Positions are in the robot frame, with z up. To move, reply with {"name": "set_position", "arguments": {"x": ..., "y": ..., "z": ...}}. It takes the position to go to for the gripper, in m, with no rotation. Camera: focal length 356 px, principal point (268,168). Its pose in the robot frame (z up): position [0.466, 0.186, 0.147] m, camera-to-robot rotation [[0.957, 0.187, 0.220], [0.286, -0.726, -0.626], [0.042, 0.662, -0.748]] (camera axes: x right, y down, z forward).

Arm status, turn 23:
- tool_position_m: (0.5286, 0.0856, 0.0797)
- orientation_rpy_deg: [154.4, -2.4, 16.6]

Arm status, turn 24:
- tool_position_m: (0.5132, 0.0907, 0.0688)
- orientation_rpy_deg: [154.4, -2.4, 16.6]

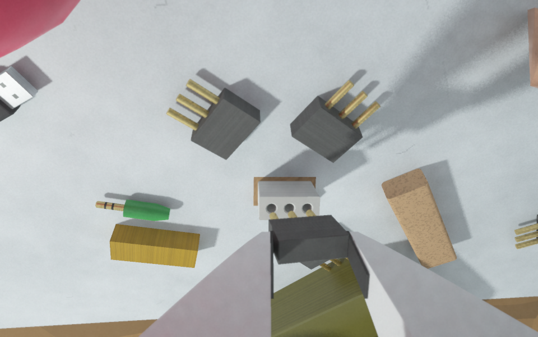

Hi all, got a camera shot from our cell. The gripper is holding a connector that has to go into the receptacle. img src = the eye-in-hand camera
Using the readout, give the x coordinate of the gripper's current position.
0.5132 m
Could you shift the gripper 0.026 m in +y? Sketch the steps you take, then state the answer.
Now at (0.5132, 0.0907, 0.0688)
Move by (0.0000, 0.0260, 0.0000)
x: 0.5132 + 0.0000 = 0.5132
y: 0.0907 + 0.0260 = 0.1167
z: 0.0688 + 0.0000 = 0.0688
Answer: {"name": "set_position", "arguments": {"x": 0.5132, "y": 0.1167, "z": 0.0688}}
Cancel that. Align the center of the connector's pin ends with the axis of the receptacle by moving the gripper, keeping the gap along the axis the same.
{"name": "set_position", "arguments": {"x": 0.5132, "y": 0.0906, "z": 0.0688}}
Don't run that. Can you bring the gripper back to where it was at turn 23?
{"name": "set_position", "arguments": {"x": 0.5286, "y": 0.0856, "z": 0.0797}}
